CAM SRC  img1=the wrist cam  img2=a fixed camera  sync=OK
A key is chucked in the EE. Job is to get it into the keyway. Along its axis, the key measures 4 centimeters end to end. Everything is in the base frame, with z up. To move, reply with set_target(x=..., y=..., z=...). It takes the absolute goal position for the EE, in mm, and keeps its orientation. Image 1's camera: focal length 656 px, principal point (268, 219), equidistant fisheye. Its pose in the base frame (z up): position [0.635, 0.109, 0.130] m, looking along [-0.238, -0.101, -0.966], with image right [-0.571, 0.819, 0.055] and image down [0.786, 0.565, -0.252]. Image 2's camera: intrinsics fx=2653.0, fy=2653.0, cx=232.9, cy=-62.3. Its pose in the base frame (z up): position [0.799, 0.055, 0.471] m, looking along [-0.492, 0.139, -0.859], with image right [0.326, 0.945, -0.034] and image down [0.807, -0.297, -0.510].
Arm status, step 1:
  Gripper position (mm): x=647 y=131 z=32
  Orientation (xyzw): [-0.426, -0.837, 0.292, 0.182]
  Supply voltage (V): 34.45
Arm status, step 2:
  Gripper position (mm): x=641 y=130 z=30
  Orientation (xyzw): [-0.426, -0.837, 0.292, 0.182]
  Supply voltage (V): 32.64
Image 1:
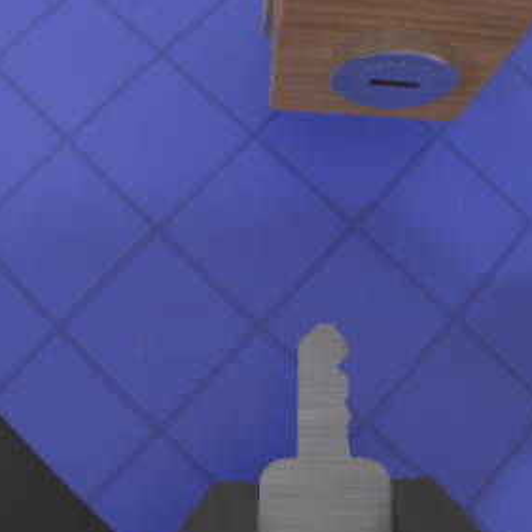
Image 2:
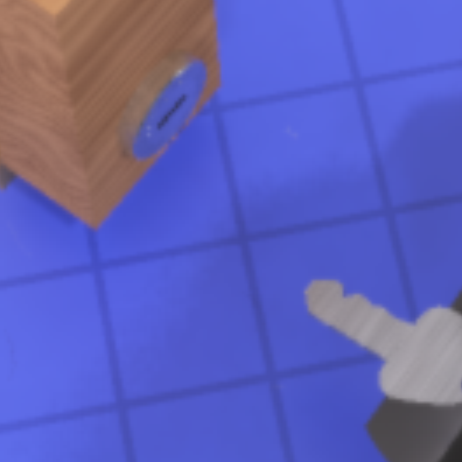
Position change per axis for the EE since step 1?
x=-6 y=-1 z=-2
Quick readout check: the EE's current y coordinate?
130 mm
